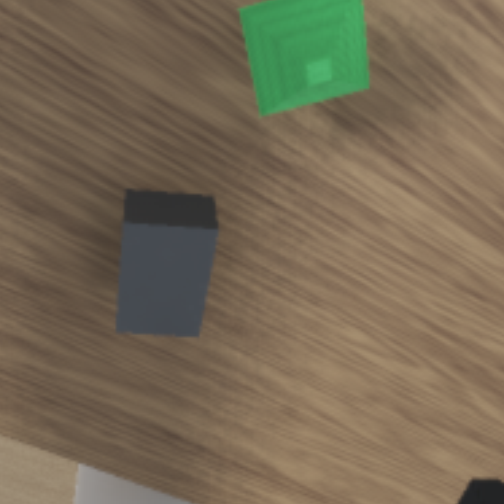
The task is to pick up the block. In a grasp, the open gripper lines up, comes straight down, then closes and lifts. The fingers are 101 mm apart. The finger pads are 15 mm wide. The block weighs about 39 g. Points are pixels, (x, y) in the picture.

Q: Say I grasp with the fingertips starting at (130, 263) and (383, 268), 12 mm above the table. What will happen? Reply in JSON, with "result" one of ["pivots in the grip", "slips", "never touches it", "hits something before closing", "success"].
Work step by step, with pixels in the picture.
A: Way in: a finger hits the block at (128, 263).
Answer: {"result": "hits something before closing"}
